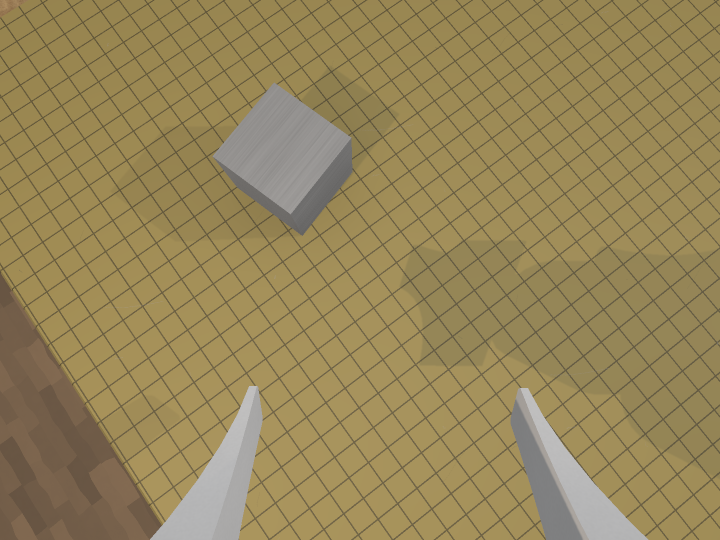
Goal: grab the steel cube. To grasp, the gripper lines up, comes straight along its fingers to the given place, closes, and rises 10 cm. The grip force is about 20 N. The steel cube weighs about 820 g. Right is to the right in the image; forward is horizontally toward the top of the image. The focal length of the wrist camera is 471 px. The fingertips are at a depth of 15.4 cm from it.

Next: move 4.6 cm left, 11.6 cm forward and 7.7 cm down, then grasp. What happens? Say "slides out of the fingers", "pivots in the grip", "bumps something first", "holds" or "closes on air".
holds

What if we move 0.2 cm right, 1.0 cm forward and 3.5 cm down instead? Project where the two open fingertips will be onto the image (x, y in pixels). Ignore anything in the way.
(284, 364) and (490, 365)

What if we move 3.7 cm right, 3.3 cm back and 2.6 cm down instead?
(372, 485) and (595, 486)

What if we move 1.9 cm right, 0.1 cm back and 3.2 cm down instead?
(324, 392) and (535, 394)

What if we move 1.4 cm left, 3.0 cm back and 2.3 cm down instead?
(231, 479) and (458, 481)

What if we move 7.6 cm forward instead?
(266, 176) and (504, 178)

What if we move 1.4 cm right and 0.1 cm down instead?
(304, 401) and (556, 403)
